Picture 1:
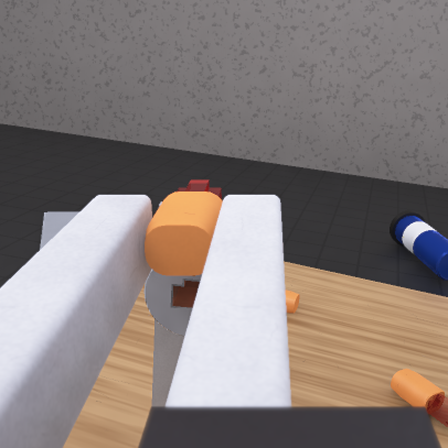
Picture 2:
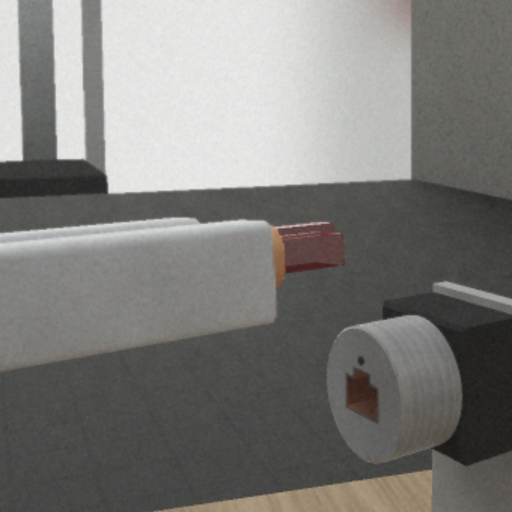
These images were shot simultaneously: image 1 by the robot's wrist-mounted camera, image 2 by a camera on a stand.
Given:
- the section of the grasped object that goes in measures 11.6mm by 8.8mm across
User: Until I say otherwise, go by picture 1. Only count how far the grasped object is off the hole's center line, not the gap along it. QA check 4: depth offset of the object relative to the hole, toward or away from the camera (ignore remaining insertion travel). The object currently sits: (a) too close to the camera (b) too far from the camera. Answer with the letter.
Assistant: a
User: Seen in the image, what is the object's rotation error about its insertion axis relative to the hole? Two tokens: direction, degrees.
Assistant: anticlockwise 5.8
